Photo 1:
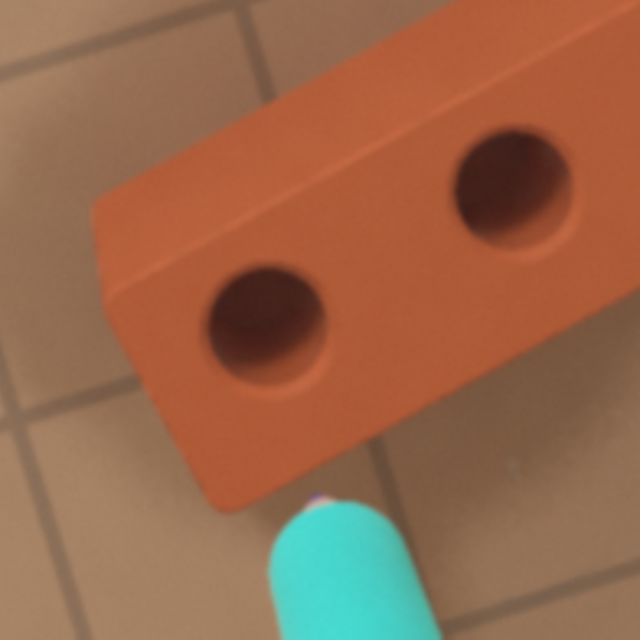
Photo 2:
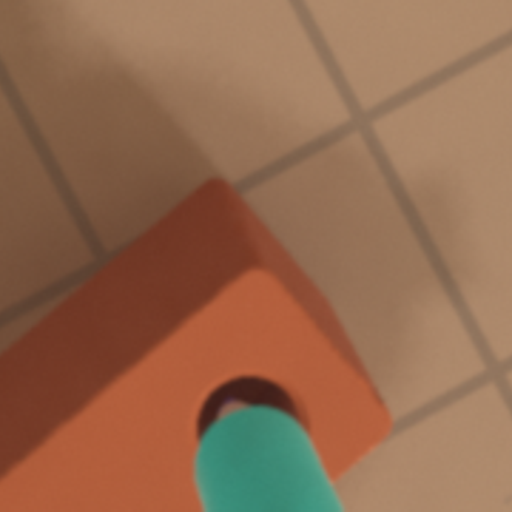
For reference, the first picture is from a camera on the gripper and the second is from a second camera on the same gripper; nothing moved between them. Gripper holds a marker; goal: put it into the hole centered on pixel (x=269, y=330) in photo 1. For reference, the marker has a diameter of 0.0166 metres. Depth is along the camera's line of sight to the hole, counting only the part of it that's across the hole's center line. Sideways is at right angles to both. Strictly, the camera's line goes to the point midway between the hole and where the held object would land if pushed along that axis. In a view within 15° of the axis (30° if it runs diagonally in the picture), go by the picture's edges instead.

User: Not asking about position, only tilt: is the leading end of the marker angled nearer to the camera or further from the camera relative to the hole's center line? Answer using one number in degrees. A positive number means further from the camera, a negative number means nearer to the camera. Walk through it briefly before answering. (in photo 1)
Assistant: If it were straight, the marker would be seen about 24° from end-on
It's seen about 23° from end-on
Its tail end leans 24 - 23 = 1° nearer to the camera, so its leading end points further from the camera
=> 1
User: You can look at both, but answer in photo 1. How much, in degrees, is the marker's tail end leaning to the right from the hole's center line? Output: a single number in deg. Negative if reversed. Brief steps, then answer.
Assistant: Leading end at (318, 501)
30 mm back along its center line: (350, 608)
If it were straight, that would be at (358, 609)
The difference has a component of 6.8 px to the left
At about 8.83 px/mm, that's 6.8 / 8.83 = 0.8 mm
Its tail end leans asin(0.8 / 30) = 2° that way, so its leading end points to the right
=> -2
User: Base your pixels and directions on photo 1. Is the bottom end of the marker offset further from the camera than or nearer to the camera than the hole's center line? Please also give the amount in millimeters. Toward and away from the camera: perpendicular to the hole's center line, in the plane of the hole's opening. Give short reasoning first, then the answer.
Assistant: Photo 1: leading end at (318, 501), hole at (269, 330)
Photo 2: leading end at (229, 404), hole at (249, 430)
Let g be the gap along the axis, d the offset away from photo 1's camera, and s the offset to the right in photo 1
s ≈ -2.0 mm
In photo 1 it looks 21.7 mm out along the axis: 0.33 g + 0.94 d + 0.01 s = 21.7
In photo 2 it looks -4.3 mm out along the axis: 0.42 g - 0.88 d + 0.21 s = -4.3
Solving: g = 22.6 mm, d = 15.2 mm
=> 15.2 mm further
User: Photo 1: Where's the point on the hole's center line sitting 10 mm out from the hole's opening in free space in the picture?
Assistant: (278, 354)
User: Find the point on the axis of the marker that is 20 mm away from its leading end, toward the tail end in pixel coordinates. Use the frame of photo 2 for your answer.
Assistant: (253, 465)
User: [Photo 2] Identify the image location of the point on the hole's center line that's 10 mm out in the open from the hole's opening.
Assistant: (259, 458)
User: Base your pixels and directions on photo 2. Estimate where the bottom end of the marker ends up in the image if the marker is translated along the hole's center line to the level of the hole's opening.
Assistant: (210, 346)
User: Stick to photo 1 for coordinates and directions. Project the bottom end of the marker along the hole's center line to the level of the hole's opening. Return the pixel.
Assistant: (293, 435)
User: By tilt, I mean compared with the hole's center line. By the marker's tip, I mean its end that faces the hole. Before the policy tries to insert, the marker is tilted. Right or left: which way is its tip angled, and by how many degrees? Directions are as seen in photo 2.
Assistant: Left, 2 degrees
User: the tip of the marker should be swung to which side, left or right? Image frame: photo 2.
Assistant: right
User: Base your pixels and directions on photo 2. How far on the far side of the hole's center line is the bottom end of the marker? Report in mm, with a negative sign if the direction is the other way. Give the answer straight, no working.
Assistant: -15.2
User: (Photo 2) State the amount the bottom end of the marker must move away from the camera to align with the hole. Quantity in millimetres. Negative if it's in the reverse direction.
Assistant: 15.2
